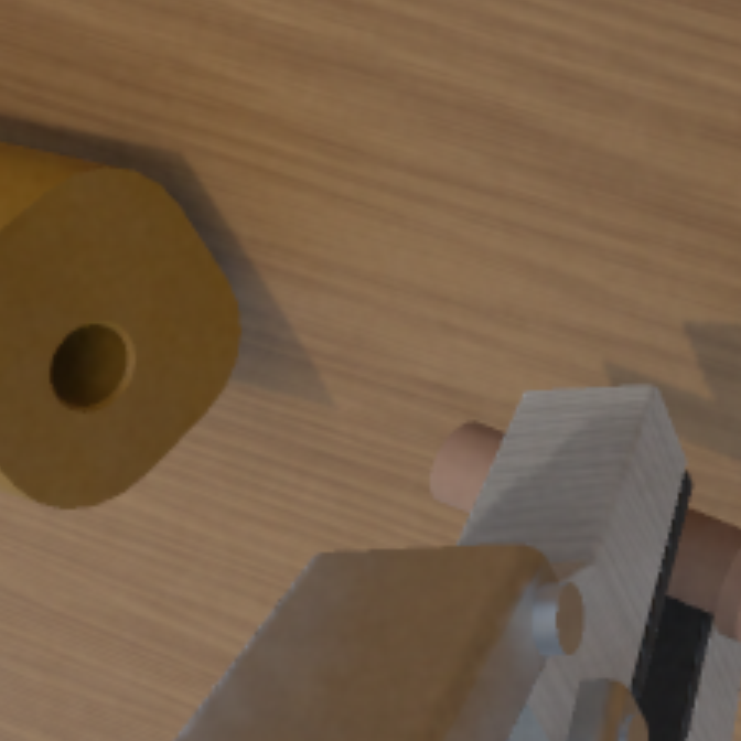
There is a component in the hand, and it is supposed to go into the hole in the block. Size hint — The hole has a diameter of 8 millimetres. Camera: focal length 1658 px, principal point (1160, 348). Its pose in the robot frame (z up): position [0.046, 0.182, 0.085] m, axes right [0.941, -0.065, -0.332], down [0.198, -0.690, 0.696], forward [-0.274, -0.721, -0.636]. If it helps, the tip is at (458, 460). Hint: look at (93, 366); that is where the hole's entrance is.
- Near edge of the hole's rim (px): (57, 357)
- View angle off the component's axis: 61 deg
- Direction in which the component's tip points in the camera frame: [-0.93, -0.34, 0.15]

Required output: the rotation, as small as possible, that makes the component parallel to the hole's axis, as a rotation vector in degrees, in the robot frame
[0, 2, 11]

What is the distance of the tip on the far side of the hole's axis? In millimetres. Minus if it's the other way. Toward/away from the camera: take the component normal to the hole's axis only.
-0.2

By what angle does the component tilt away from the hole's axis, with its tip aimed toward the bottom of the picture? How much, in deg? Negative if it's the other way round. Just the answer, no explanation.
-7

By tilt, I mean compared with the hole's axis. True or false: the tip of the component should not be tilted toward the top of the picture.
True

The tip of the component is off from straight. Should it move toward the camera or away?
away

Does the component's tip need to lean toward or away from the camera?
It needs to lean away from the camera.

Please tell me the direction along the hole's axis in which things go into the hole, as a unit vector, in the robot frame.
[-1.00, 0.00, 0.00]
